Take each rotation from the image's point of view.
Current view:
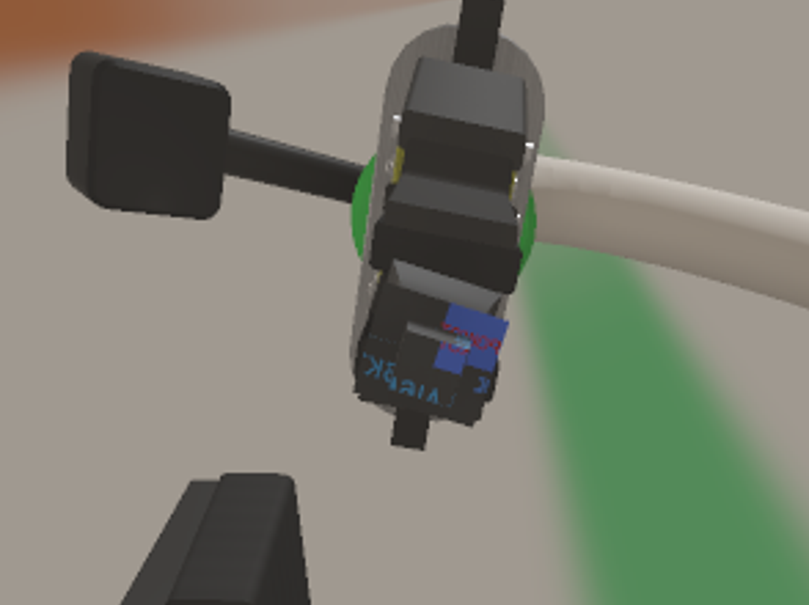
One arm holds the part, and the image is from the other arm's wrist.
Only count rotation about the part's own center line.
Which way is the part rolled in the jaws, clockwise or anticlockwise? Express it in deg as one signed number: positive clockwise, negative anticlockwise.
7.4
